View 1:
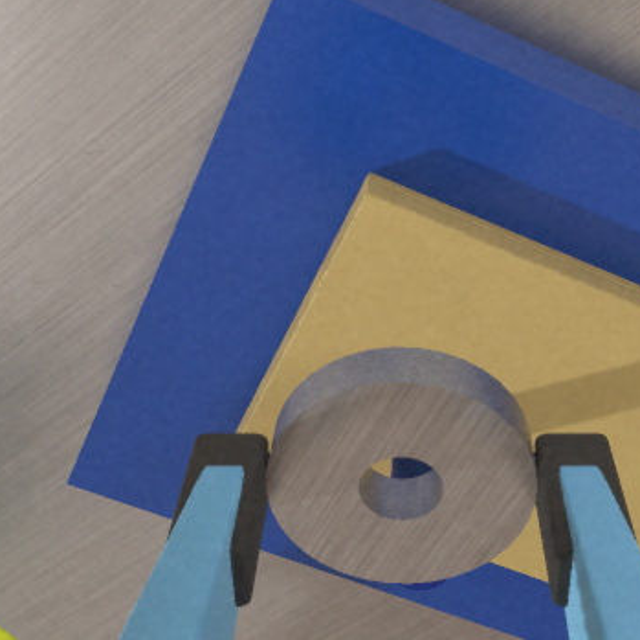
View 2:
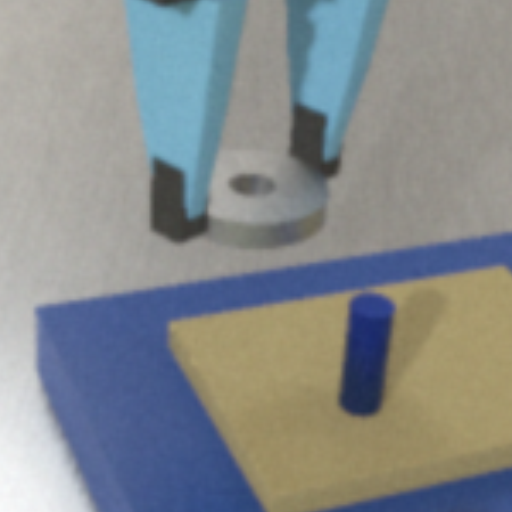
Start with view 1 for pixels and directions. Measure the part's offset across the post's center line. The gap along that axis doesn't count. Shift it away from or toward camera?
Away

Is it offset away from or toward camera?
Toward

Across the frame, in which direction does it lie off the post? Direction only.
left
